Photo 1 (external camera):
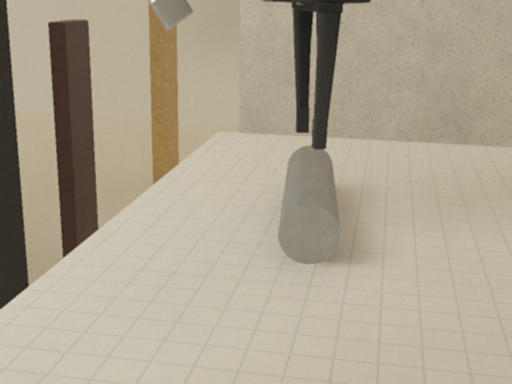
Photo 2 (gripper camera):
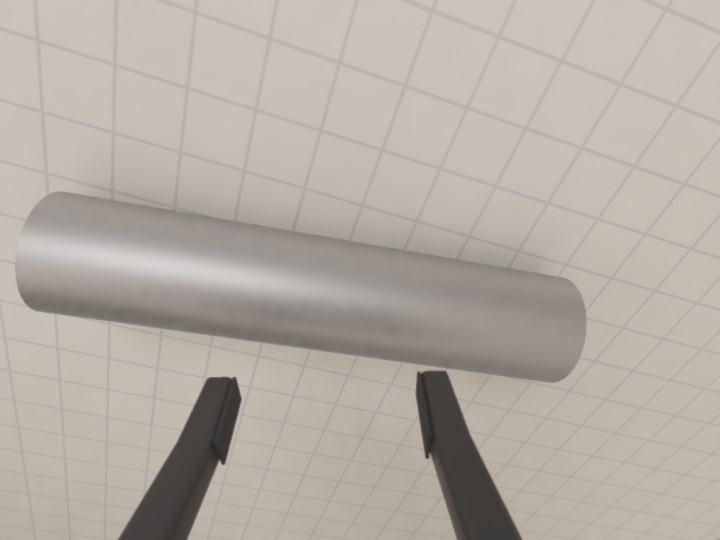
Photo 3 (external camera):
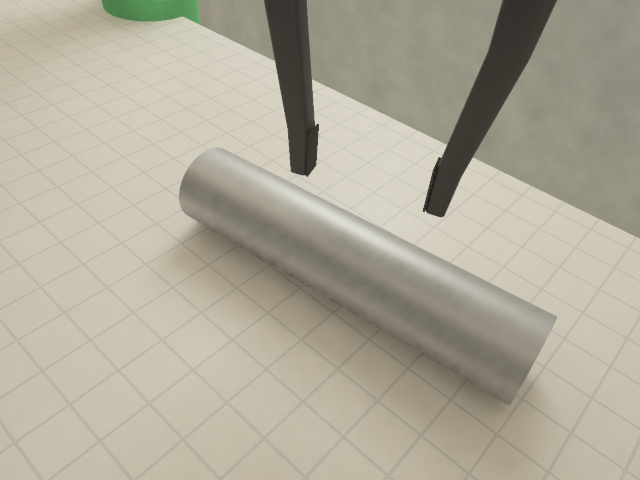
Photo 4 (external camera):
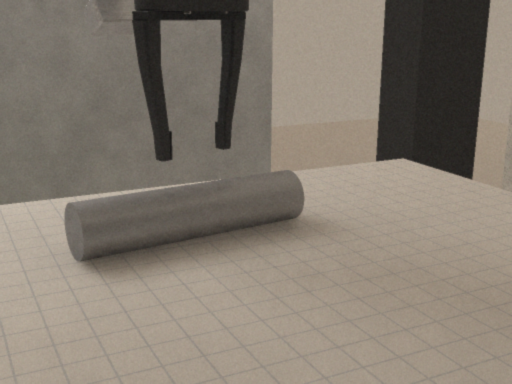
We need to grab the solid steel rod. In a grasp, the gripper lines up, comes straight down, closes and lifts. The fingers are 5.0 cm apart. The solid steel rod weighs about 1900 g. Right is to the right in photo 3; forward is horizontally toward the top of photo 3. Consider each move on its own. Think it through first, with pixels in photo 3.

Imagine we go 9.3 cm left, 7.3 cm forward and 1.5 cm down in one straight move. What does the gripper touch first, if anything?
Path of the gripper's tip: (367, 187) to (180, 116)
Height above the table: 6.5 cm to 5.0 cm
Nothing is in the way.
Answer: Nothing

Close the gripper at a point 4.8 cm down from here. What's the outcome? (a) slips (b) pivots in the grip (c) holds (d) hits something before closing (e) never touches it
Open fingertips: (307, 251) and (405, 284)
Their height above the table: 1.7 cm
Way in: a finger hits the solid steel rod at (312, 208).
Answer: d

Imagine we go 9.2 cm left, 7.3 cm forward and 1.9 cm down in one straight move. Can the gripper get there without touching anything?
Path of the gripper's tip: (367, 187) to (183, 123)
Height above the table: 6.5 cm to 4.6 cm
Nothing is in the way.
Answer: Yes.

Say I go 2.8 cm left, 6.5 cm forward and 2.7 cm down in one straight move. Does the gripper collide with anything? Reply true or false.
Path of the gripper's tip: (367, 187) to (301, 149)
Height above the table: 6.5 cm to 3.8 cm
Nothing is in the way.
Answer: false
